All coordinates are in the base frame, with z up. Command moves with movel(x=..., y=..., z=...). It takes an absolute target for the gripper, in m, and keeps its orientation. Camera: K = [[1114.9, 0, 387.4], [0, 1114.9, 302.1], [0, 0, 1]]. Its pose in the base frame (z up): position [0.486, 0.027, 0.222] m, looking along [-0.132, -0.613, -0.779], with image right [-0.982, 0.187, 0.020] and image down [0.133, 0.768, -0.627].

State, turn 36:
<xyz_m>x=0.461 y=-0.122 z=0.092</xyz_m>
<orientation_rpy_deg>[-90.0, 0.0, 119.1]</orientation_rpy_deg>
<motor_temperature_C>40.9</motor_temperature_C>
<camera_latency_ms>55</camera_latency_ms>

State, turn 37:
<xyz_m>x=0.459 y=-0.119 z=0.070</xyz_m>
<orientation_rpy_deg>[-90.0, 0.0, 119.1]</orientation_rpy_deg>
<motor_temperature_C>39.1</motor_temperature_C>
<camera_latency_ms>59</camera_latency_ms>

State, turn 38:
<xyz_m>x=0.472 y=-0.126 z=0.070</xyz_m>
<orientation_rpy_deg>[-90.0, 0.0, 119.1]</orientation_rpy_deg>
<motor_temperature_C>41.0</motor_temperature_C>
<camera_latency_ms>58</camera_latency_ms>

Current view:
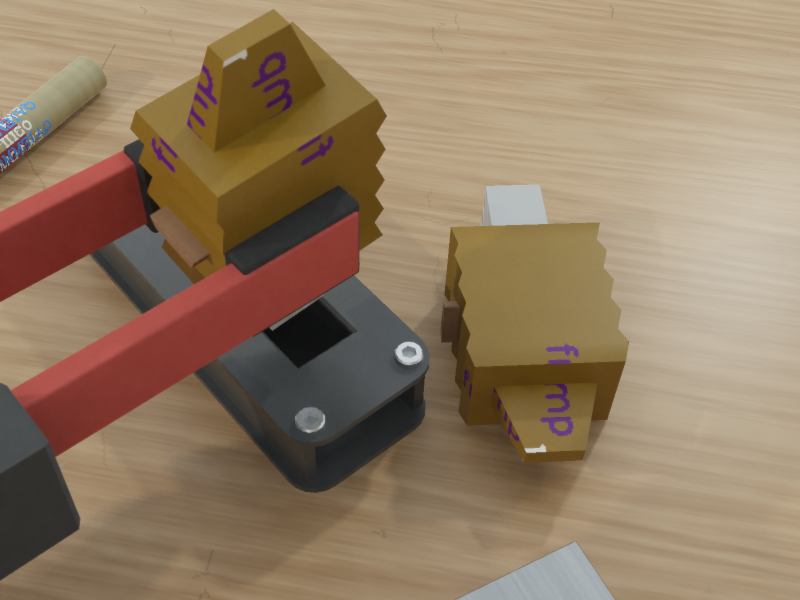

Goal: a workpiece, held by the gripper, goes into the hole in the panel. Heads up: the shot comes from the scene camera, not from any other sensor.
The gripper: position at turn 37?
x=0.459 y=-0.119 z=0.070
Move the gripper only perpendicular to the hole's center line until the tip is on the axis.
movel(x=0.467, y=-0.127, z=0.070)
